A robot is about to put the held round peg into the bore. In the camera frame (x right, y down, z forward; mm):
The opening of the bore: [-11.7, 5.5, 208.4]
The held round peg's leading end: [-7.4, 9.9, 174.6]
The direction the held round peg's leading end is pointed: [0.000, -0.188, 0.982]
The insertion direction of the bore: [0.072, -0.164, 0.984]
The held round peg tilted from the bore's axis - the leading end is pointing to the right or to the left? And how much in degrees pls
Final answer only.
4° left

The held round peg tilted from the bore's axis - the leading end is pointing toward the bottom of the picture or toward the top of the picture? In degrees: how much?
1° up

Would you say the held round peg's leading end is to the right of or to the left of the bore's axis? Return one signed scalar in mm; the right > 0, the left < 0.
7

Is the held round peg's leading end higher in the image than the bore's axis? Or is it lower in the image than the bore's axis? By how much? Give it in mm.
1 mm higher
